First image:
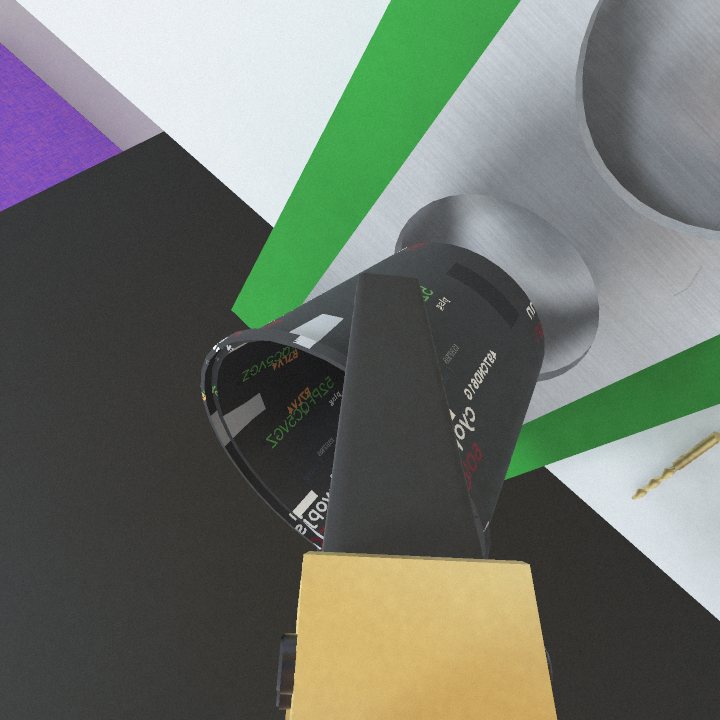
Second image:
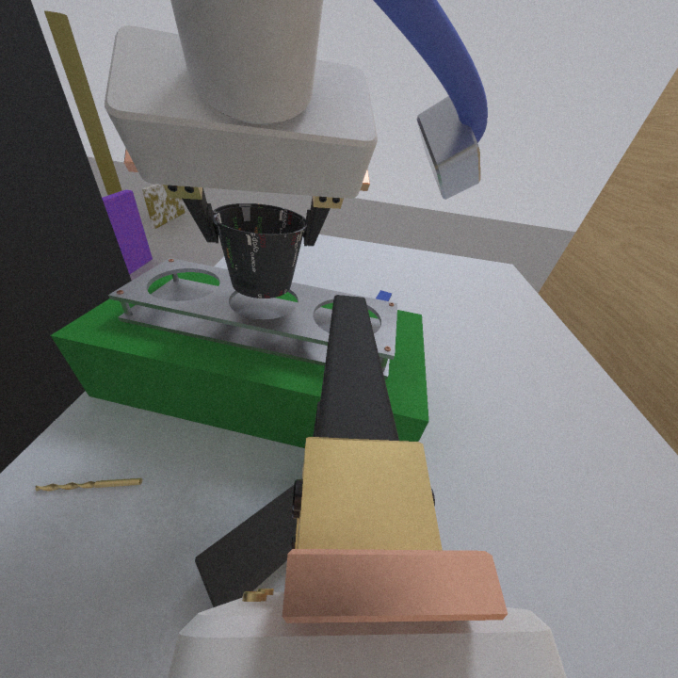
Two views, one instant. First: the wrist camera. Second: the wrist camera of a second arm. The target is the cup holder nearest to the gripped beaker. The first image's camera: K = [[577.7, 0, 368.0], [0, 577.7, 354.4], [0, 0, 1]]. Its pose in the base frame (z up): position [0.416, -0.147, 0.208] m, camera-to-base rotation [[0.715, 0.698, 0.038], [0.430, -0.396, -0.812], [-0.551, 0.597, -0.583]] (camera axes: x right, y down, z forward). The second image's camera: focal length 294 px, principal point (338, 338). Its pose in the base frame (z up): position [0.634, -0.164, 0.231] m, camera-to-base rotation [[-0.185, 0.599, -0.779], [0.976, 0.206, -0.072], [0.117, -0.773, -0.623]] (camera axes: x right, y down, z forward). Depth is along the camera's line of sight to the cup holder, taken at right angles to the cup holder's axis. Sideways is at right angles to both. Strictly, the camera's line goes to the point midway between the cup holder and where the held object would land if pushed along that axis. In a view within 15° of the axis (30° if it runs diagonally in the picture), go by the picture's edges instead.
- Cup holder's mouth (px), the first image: (486, 297)
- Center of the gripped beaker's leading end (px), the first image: (452, 327)
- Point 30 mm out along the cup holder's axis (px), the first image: (429, 368)
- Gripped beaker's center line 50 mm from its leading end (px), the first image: (335, 468)
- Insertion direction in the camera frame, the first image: [0.55, -0.60, 0.58]
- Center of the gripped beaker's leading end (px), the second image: (262, 283)
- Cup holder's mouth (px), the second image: (264, 299)
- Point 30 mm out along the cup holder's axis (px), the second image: (262, 266)
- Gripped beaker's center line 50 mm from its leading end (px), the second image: (261, 220)
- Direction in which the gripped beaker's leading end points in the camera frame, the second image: [-0.15, 0.77, 0.61]
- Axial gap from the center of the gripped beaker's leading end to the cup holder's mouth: 14.1 mm
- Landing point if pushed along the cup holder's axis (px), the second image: (262, 298)
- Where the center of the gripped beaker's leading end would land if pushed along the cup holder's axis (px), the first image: (478, 297)

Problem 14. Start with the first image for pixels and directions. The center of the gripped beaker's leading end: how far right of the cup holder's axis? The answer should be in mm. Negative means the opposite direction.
-1.7

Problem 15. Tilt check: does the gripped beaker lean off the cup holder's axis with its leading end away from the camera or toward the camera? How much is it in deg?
Away, 2°

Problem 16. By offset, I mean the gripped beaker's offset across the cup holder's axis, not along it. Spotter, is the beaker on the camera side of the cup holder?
No
